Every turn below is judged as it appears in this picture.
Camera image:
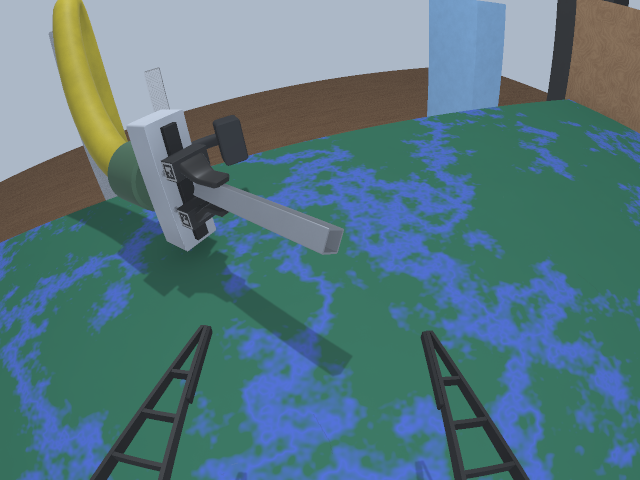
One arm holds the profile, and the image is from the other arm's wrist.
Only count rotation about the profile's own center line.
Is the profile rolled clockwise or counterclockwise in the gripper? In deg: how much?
clockwise, 31.5 degrees
